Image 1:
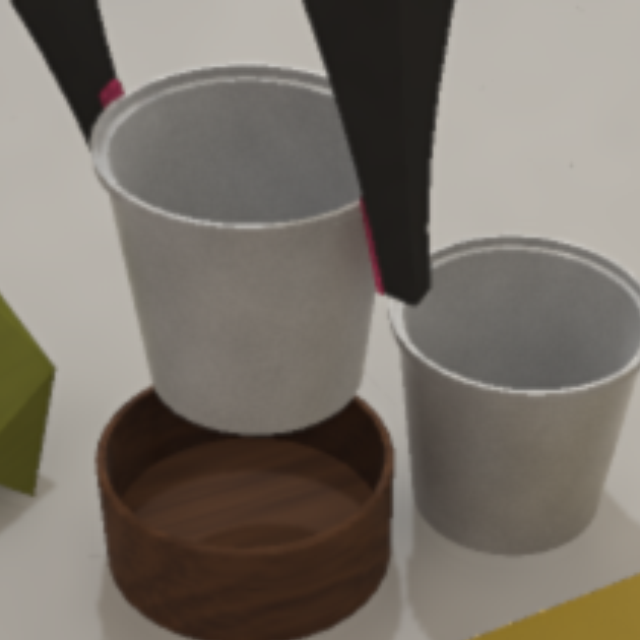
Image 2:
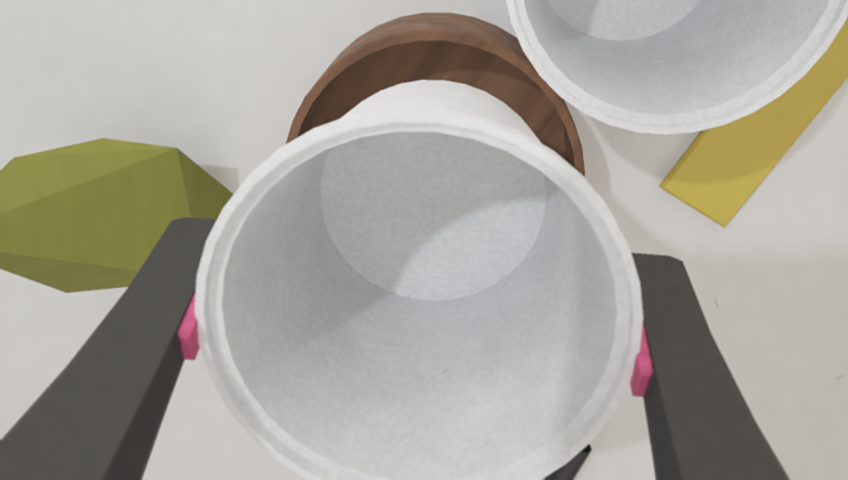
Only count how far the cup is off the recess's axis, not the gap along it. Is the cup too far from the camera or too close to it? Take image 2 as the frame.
Too close to the camera, by 4 mm.
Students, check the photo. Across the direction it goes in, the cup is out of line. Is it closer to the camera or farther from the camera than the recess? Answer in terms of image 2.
Closer
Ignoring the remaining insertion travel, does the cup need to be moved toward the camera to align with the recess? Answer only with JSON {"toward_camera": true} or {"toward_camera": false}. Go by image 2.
{"toward_camera": false}
